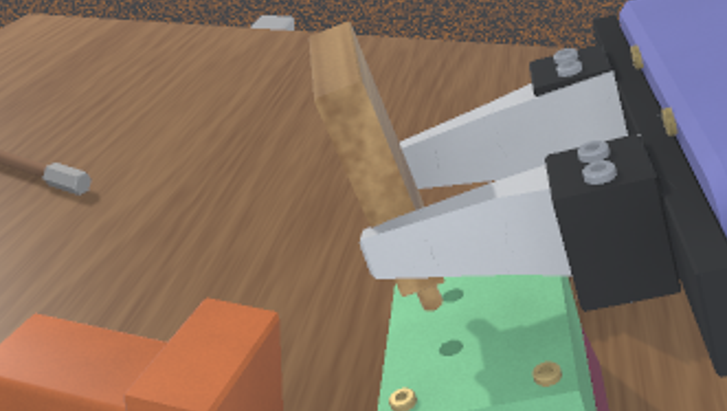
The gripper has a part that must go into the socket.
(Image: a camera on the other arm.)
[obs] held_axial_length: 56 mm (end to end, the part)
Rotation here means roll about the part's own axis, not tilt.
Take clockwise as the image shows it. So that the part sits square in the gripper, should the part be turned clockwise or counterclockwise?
Clockwise
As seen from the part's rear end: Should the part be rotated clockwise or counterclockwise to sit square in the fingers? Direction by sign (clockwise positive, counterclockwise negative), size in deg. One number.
+10
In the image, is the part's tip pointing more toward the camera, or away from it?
Away
